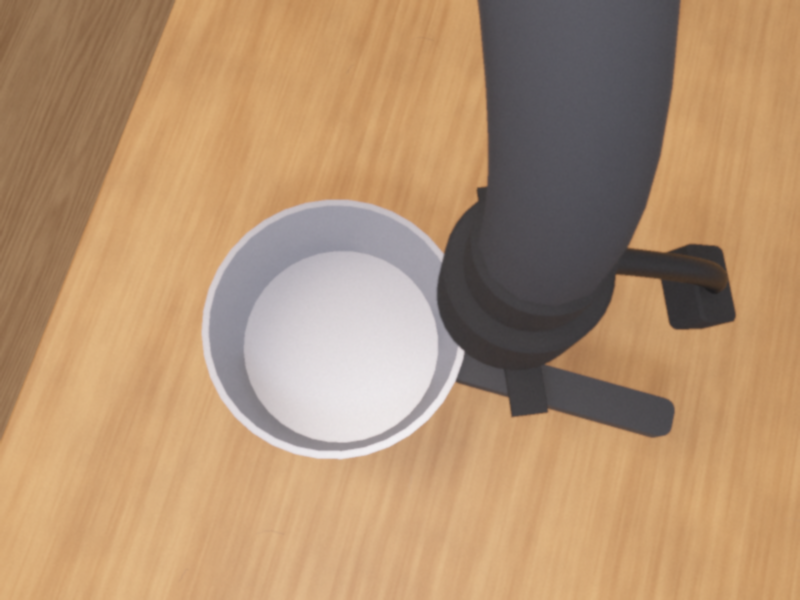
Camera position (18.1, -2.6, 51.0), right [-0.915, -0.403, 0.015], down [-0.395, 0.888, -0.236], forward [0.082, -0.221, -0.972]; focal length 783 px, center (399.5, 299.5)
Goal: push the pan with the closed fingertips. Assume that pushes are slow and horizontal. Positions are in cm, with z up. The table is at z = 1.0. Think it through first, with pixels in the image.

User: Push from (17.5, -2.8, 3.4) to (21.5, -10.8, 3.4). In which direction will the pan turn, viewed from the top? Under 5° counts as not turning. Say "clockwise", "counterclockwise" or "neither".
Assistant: Center of mass: (350, 340)
Path: (399, 490) to (392, 341)
Looking along the push, its line passes 2.6 cm right of the center of mass.
Pushing on the right turns it counterclockwise.
Answer: counterclockwise
